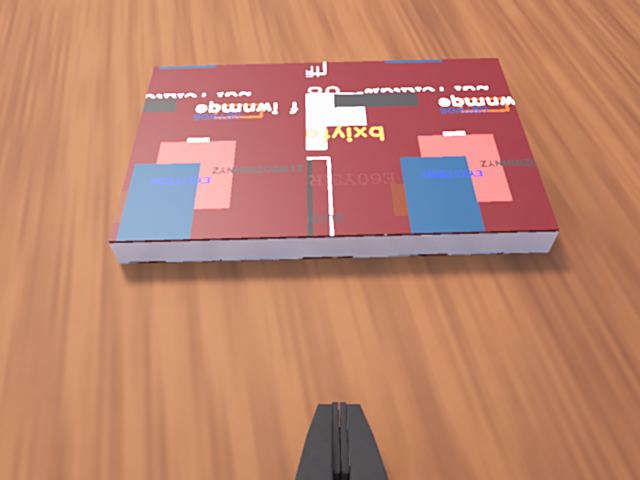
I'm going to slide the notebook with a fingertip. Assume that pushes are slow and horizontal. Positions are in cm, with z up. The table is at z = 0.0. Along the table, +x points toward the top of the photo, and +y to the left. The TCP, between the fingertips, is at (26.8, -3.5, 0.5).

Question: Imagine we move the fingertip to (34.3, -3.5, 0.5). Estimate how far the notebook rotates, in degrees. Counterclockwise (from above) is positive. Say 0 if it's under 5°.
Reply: 0

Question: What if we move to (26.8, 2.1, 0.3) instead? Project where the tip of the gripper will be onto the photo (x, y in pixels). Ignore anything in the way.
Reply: (105, 431)
